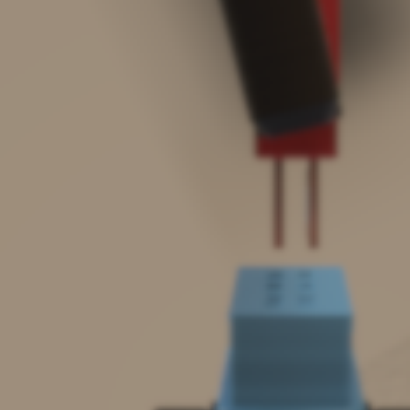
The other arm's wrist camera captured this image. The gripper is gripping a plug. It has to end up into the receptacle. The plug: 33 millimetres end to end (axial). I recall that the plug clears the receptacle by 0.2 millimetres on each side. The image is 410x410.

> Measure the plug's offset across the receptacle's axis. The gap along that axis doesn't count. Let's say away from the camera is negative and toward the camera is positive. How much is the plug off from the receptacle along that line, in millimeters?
+4.8 mm
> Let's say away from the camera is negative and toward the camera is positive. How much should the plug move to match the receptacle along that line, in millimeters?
-4.8 mm
